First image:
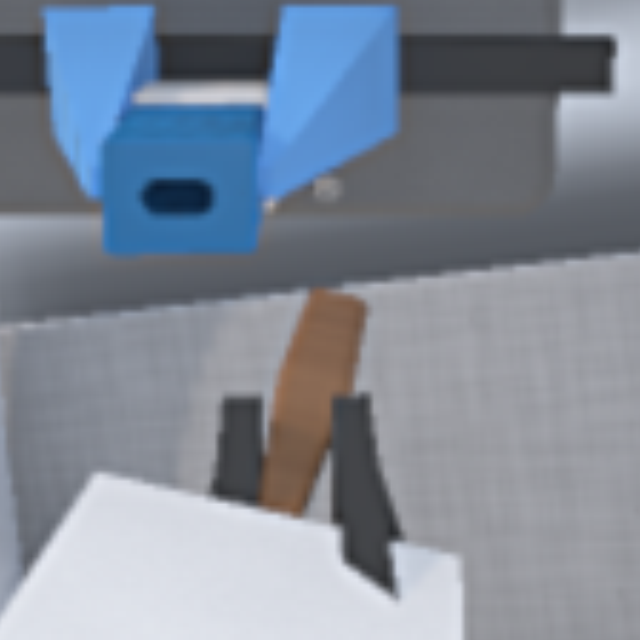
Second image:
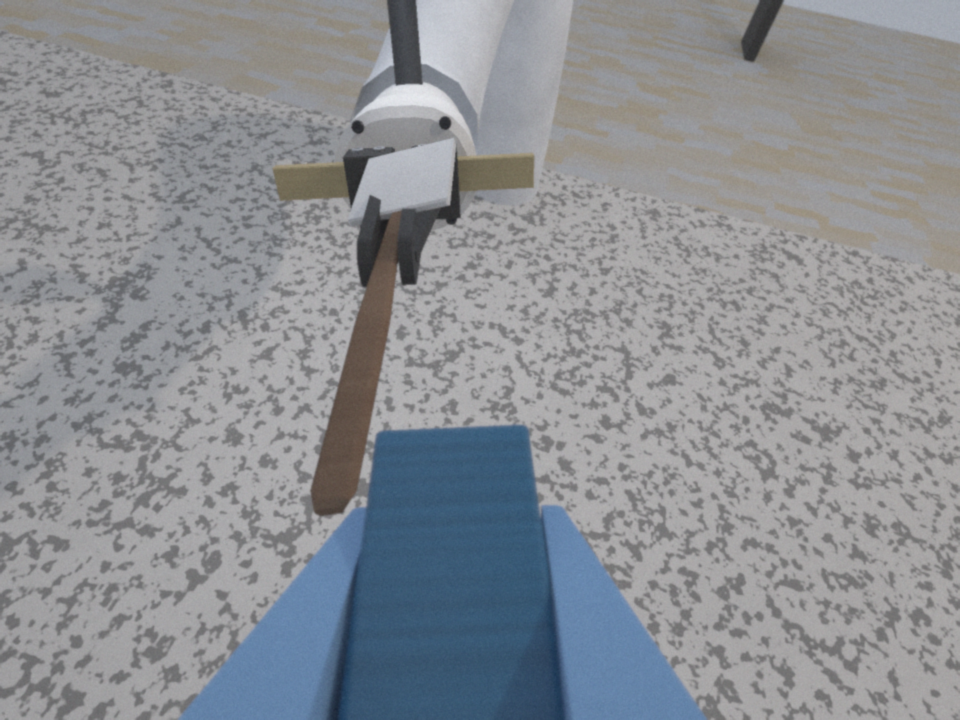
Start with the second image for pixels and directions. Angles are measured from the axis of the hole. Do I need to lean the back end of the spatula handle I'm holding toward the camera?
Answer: No.
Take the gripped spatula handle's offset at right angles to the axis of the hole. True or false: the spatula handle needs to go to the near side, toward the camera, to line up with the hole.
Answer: True
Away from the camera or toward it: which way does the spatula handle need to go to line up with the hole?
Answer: toward
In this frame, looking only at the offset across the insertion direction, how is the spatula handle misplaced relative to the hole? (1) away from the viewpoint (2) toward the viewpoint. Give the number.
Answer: 1
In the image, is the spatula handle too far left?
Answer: Yes
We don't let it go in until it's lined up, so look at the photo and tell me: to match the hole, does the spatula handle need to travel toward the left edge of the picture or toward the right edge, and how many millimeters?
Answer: Toward the right edge, 18.2 mm
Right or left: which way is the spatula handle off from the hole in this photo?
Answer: It's off to the left.
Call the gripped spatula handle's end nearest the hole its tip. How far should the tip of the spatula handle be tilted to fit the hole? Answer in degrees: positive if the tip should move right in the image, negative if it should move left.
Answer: +3°
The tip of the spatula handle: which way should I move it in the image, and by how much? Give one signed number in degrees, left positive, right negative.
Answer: -3°
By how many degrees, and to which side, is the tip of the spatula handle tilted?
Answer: 3° to the left
